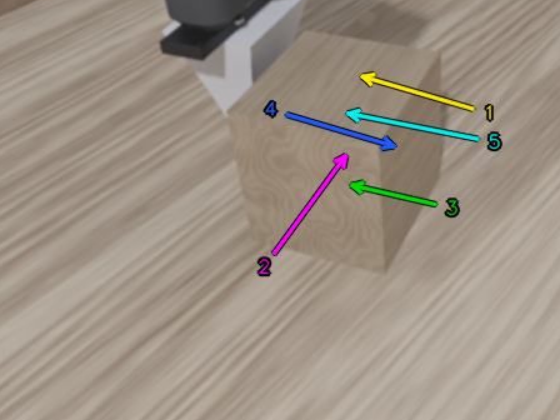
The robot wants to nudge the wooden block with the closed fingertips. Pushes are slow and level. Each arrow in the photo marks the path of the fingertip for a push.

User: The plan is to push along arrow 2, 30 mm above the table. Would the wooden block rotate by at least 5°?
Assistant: No
